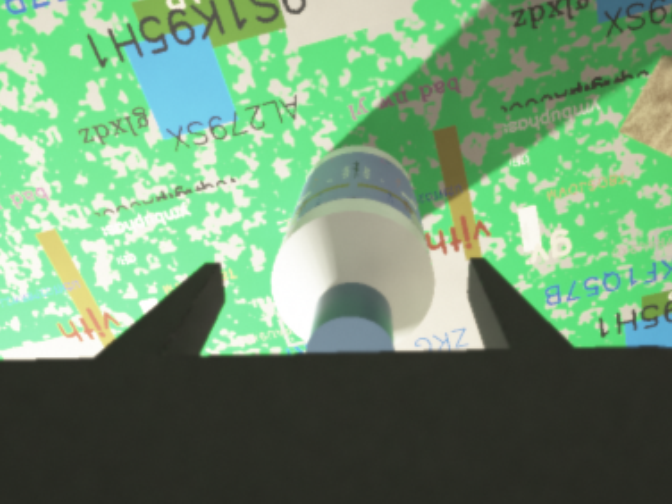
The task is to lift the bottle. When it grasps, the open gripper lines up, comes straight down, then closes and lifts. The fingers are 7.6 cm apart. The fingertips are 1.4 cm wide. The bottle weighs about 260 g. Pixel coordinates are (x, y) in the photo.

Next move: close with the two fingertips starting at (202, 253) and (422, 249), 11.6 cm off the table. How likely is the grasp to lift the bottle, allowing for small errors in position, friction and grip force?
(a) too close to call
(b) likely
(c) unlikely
c
